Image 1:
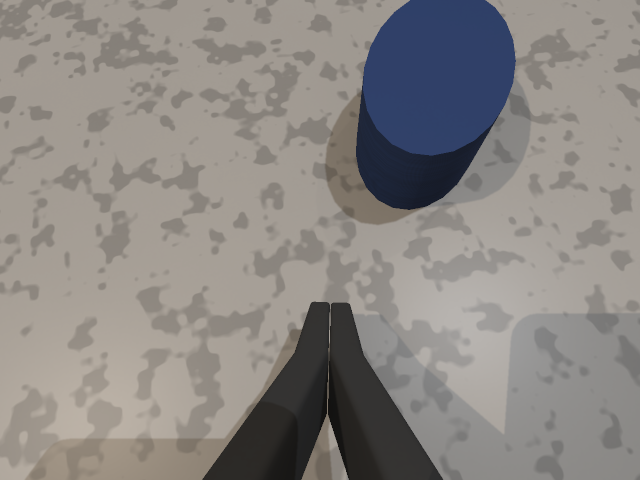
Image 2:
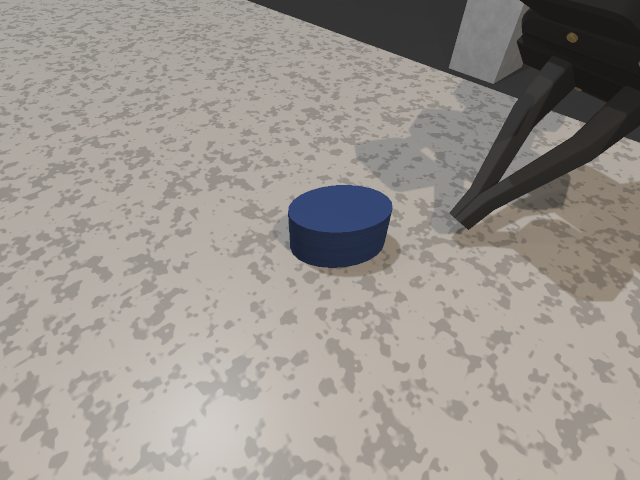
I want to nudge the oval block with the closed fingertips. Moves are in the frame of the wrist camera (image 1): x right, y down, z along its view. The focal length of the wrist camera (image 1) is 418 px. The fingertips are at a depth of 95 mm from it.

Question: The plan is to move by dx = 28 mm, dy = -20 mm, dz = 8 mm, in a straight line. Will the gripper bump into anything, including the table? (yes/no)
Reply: no

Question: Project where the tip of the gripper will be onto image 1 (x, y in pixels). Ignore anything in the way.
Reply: (442, 245)

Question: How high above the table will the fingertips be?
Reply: 11 mm

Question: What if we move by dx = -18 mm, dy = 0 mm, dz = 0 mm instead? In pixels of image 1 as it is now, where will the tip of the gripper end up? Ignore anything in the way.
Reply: (251, 333)

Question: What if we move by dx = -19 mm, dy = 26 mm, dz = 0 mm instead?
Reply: (246, 447)

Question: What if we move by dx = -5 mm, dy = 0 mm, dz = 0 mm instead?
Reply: (306, 333)

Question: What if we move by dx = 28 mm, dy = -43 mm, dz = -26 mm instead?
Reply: (503, 104)
